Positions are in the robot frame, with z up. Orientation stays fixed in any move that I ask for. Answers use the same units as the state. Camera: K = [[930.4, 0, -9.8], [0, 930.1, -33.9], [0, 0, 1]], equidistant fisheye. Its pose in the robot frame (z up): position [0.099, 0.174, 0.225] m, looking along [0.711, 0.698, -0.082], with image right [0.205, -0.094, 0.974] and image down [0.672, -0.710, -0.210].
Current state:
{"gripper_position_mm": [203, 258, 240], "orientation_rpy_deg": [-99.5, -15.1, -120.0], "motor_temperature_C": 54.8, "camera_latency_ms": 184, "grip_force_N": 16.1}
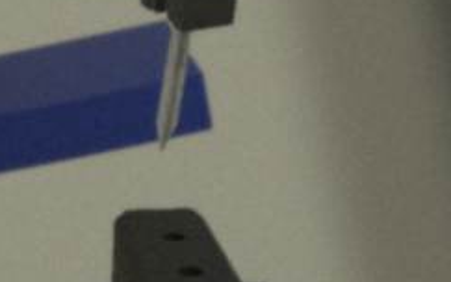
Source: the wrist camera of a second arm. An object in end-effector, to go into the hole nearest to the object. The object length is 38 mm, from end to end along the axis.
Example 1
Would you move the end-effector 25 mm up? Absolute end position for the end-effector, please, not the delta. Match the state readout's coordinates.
[203, 258, 265]
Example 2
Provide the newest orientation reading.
[-99.5, -15.1, -120.0]
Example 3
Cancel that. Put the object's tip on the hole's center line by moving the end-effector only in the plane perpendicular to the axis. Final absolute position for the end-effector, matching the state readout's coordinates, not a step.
[204, 258, 242]
